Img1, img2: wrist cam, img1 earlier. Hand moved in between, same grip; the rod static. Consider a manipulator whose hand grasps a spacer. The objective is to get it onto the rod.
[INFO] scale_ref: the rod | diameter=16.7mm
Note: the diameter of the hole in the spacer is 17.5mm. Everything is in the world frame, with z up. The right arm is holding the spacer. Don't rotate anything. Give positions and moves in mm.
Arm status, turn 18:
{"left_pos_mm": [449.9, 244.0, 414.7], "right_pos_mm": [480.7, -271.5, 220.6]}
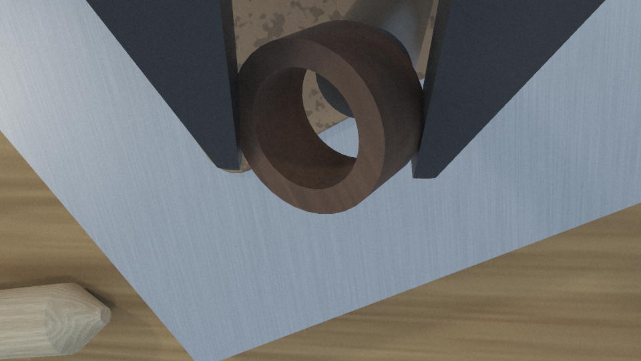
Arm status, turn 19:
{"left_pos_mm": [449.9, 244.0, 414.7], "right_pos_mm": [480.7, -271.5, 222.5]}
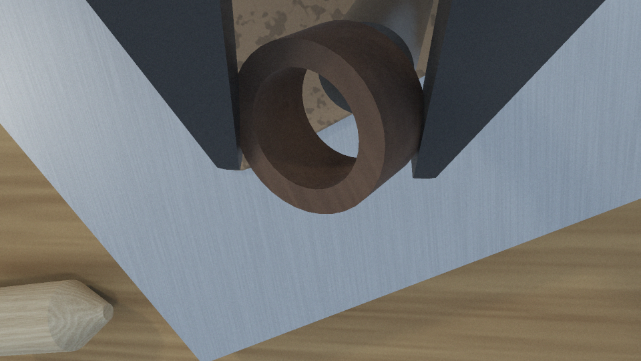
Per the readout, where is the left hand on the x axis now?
449.9 mm
